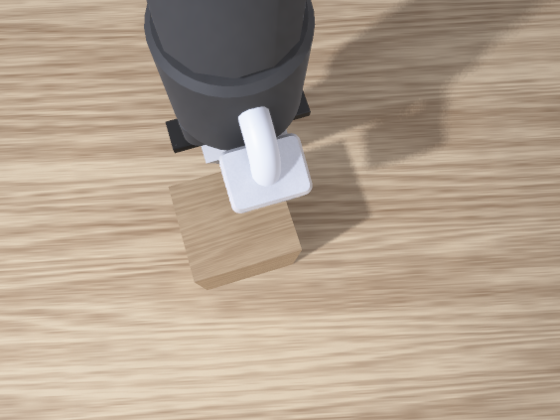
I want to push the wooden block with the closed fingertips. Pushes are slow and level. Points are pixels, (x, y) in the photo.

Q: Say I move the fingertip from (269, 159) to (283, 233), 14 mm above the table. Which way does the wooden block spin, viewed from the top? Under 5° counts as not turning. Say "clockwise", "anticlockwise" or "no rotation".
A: clockwise
